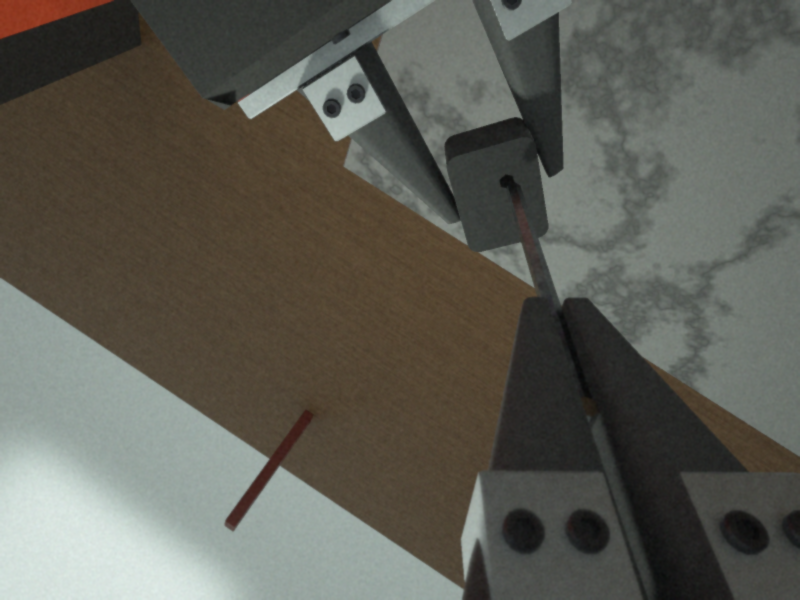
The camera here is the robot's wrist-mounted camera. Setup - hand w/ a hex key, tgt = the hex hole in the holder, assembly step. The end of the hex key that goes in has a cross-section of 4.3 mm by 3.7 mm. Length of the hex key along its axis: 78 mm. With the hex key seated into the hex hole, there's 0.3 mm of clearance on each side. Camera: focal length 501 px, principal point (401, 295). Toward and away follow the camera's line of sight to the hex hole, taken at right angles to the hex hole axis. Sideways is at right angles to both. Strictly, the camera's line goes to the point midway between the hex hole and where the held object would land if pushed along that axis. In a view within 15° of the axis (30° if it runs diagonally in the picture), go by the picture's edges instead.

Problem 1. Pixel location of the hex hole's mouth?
(507, 181)
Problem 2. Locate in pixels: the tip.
(513, 188)
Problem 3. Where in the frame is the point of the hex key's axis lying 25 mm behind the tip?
(529, 240)
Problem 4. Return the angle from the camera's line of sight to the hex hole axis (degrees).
28
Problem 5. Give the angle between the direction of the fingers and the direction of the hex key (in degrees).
0
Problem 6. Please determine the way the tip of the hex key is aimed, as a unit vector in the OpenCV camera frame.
[0.00, -0.68, 0.73]
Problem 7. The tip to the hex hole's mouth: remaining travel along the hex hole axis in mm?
4.8 mm
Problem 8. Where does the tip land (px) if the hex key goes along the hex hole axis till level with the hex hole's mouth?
(510, 180)
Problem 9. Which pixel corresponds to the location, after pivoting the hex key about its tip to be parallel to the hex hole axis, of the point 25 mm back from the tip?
(528, 233)
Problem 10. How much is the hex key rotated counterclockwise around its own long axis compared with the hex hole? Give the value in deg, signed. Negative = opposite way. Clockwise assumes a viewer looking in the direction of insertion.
-18
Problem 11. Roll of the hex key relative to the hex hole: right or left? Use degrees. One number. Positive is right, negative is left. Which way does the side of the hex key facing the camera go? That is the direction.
18
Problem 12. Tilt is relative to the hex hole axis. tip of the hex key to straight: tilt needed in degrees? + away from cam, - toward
+5°
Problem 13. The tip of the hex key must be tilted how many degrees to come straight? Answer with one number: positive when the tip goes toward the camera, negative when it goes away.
-5°
